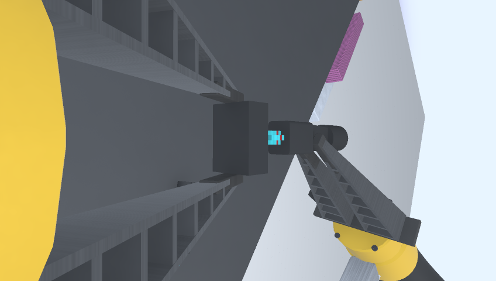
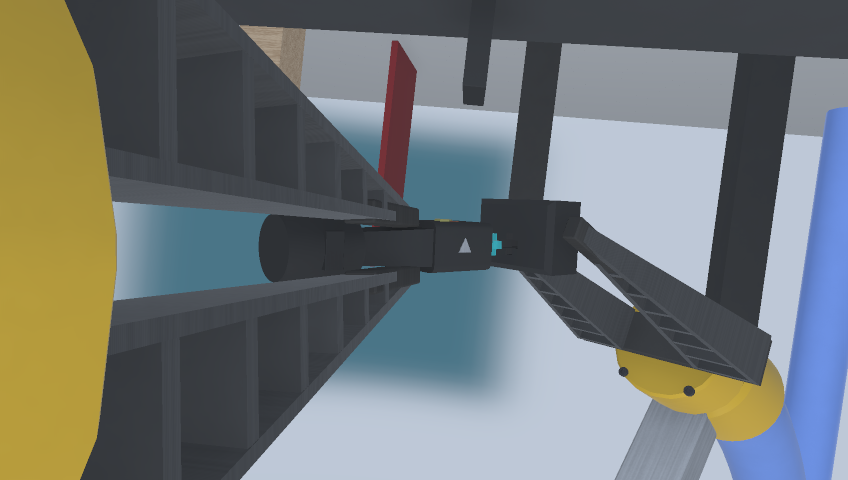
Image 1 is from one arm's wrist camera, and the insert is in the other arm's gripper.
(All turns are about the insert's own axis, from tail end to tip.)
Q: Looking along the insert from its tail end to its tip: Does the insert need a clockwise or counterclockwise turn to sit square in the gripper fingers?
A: counterclockwise

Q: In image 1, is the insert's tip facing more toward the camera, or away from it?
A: toward

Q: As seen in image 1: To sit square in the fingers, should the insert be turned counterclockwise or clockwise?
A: clockwise

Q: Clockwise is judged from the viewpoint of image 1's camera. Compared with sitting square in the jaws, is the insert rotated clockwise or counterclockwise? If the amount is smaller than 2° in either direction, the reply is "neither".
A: counterclockwise
